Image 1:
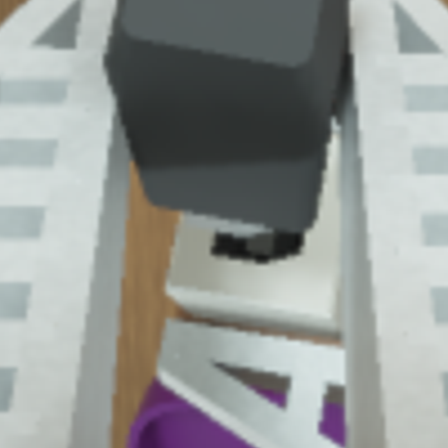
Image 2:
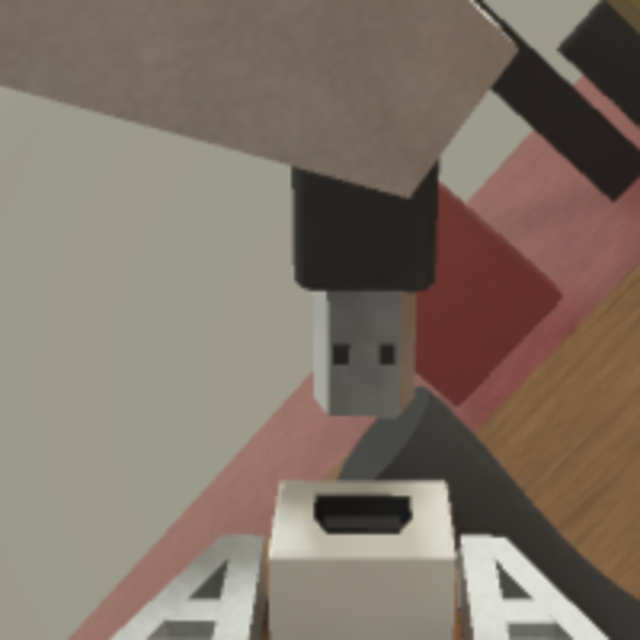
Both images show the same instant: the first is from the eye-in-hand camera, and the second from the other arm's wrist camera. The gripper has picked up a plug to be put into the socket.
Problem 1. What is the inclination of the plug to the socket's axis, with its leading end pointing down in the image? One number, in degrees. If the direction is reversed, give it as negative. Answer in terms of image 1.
-2

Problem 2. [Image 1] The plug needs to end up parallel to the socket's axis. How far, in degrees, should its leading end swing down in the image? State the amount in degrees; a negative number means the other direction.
2

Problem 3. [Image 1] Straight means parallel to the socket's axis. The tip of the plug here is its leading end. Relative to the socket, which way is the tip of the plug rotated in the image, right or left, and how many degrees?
Left, 8 degrees

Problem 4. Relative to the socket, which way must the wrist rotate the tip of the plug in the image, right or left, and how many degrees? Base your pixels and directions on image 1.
Right, 8 degrees
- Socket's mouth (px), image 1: (263, 212)
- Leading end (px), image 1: (243, 183)
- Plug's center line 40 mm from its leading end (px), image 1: (233, 46)
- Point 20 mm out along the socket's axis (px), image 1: (222, 154)
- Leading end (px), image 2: (363, 395)
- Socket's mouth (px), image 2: (362, 514)
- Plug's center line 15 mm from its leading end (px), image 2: (365, 222)
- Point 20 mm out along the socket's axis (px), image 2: (365, 284)
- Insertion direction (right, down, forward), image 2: [-0.02, 0.94, 0.35]
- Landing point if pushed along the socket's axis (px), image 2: (362, 514)
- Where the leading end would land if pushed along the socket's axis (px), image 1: (264, 212)
